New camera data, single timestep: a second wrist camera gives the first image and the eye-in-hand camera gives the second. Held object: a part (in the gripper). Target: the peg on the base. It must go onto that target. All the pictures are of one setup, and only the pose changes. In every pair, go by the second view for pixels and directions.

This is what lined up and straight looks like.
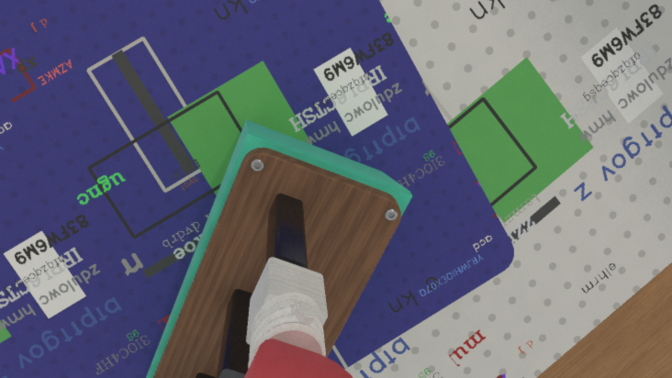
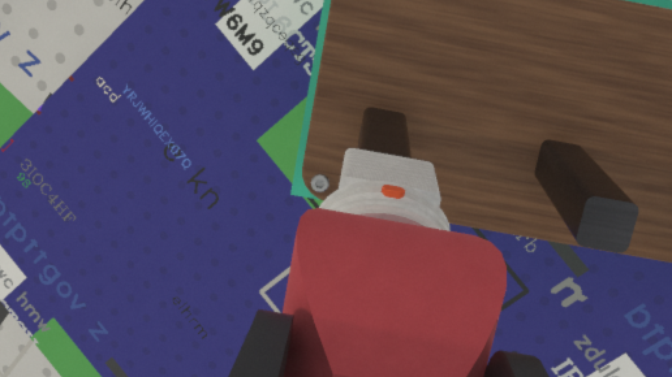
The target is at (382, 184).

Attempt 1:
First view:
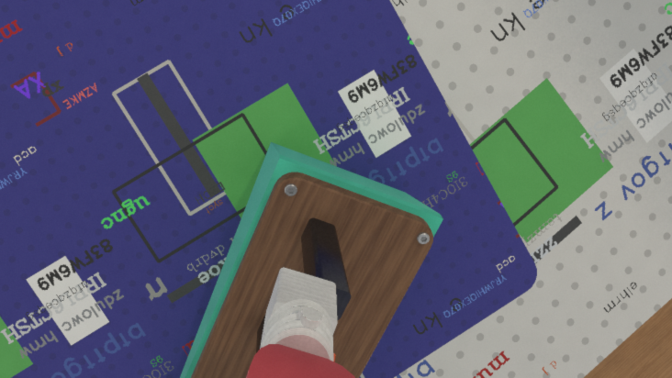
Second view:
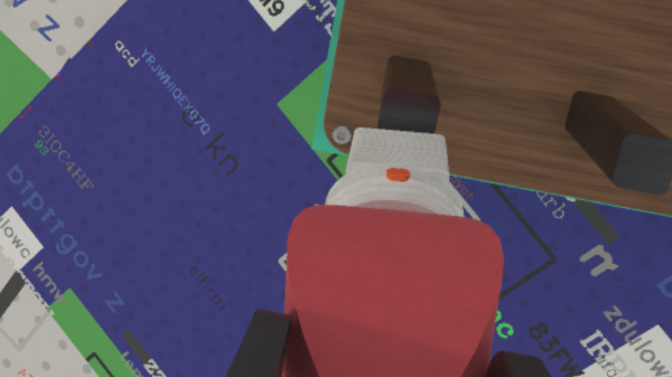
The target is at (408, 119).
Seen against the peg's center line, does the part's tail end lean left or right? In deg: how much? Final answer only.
1.0° left
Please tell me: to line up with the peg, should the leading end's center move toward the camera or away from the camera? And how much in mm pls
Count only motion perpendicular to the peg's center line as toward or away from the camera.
9.8 mm toward
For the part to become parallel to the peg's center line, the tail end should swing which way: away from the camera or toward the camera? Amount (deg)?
5.4° toward

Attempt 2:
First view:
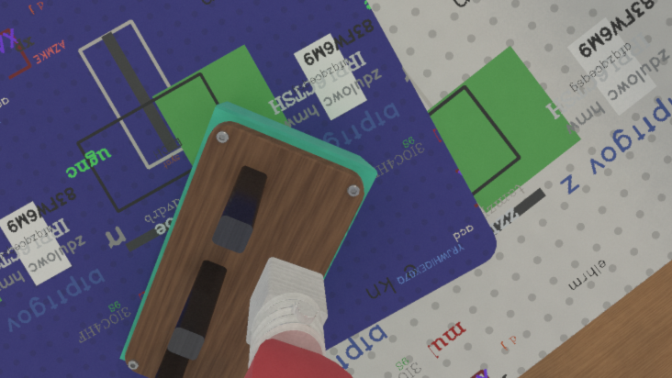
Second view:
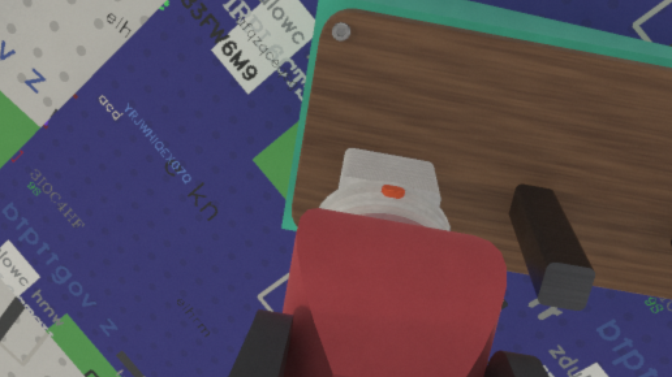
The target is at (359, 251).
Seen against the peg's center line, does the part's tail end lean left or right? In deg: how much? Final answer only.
0.4° right
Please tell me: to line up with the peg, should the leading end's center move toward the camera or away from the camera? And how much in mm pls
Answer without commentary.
20.7 mm away
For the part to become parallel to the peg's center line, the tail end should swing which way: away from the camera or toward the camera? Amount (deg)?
4.8° away
